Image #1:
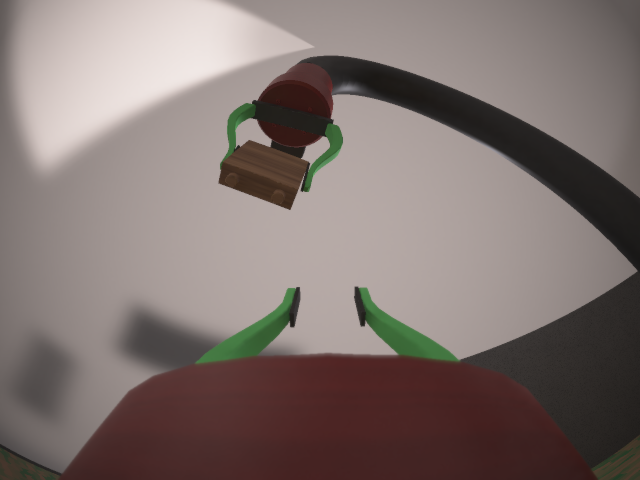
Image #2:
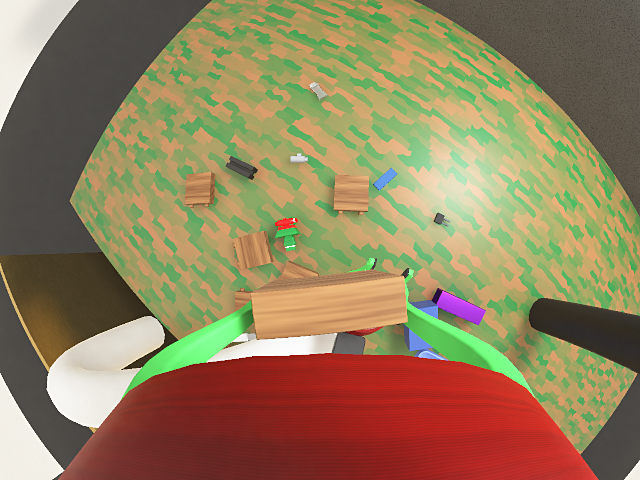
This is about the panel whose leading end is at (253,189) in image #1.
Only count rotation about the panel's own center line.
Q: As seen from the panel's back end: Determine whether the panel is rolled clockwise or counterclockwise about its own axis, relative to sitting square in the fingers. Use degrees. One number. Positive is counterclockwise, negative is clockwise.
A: 6
